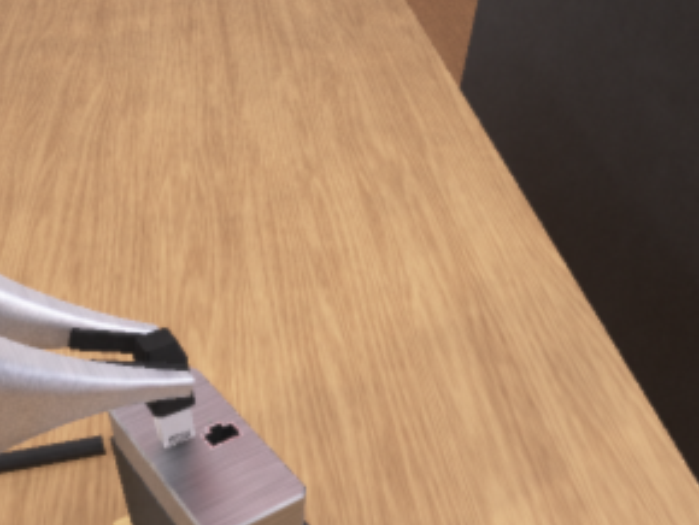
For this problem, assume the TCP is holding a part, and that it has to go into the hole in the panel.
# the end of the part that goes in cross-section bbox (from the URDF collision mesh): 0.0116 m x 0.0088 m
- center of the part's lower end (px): [176, 436]
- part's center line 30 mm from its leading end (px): [161, 364]
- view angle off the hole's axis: 46.2°
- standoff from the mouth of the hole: 1.6 mm
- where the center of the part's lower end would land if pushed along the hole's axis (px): [177, 440]

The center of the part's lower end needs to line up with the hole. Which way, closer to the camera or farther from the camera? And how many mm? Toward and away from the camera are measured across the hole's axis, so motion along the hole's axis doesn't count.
farther, 0.6 mm

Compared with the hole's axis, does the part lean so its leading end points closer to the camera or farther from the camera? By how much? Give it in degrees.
closer, 3.1°

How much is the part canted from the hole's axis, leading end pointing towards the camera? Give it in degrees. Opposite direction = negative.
3.1

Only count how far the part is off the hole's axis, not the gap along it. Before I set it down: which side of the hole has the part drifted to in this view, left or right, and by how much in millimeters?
Left, 15.9 millimeters

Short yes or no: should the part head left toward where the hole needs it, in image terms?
No
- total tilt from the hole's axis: 4.5°
